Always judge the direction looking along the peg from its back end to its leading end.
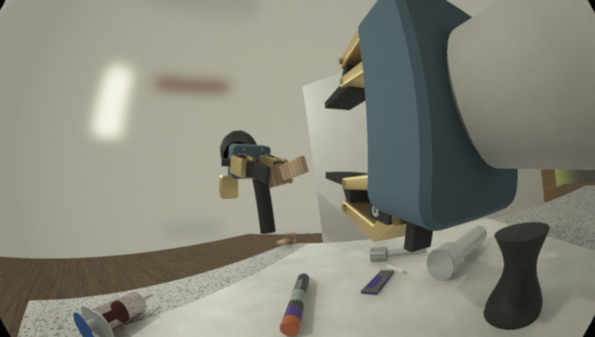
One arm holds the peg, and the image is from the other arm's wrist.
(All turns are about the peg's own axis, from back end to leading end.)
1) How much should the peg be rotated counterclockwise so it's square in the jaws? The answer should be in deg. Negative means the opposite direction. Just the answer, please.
+10
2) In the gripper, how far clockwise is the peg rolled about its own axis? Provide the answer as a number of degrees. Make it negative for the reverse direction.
+10
